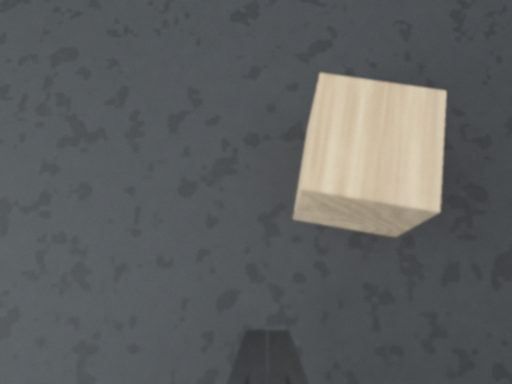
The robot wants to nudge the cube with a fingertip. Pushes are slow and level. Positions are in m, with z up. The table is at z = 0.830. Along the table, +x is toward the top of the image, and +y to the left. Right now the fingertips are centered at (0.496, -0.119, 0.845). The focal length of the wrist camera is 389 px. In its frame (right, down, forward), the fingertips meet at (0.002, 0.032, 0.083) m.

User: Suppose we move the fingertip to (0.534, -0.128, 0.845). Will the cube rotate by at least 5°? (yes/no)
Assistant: yes

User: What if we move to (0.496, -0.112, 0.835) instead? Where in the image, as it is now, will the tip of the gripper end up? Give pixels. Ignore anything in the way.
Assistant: (236, 340)

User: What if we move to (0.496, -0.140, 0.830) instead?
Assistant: (353, 338)
